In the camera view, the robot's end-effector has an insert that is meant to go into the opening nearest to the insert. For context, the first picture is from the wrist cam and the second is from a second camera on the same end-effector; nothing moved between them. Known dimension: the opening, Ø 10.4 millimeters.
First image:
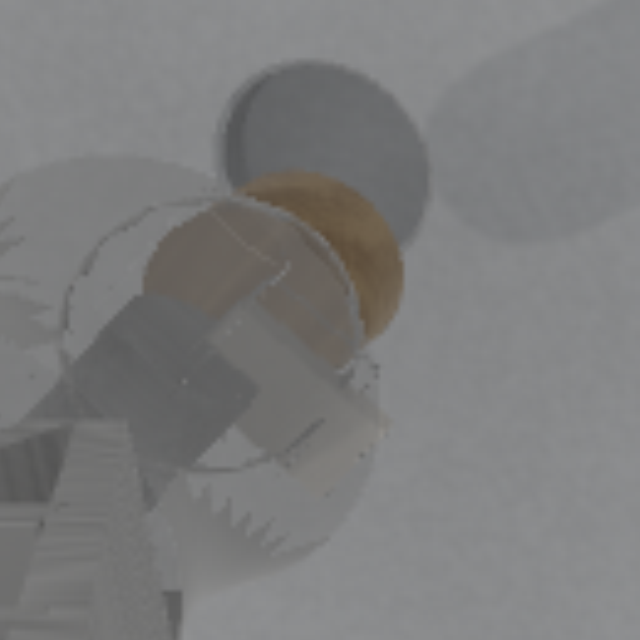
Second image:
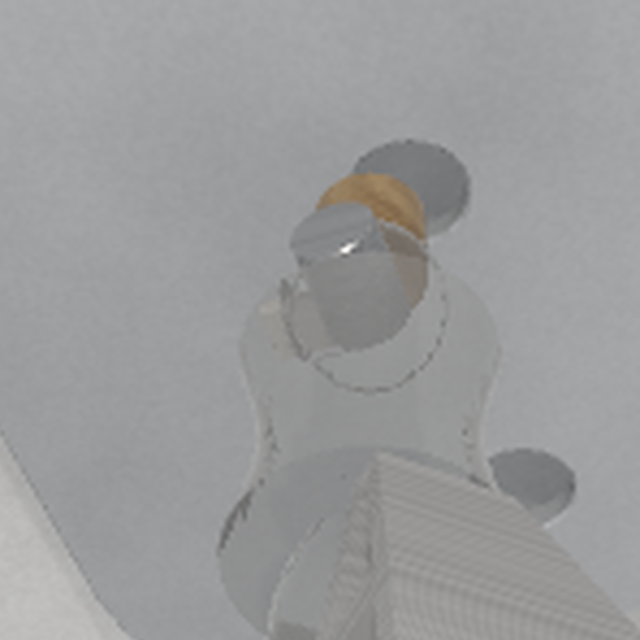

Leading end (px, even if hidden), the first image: (311, 261)
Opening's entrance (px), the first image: (323, 169)
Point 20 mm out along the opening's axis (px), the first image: (152, 281)
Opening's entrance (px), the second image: (408, 194)
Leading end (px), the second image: (369, 217)
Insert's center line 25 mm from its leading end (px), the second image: (370, 418)
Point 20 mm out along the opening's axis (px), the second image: (414, 341)
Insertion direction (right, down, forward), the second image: [0.00, -0.51, 0.86]
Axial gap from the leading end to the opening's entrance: 0.48 cm
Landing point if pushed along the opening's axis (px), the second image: (369, 186)
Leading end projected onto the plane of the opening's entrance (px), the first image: (346, 236)

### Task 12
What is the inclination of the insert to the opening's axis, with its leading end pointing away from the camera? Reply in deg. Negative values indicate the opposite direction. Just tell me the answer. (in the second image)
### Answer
0

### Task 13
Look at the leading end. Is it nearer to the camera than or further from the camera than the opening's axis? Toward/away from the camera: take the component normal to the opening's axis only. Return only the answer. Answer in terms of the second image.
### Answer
Nearer

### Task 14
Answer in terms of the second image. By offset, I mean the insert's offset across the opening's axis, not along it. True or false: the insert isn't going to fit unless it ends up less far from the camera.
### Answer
False

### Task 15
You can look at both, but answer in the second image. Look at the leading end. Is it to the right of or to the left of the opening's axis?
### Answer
Left

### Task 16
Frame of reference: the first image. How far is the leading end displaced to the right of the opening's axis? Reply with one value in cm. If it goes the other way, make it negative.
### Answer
0.07
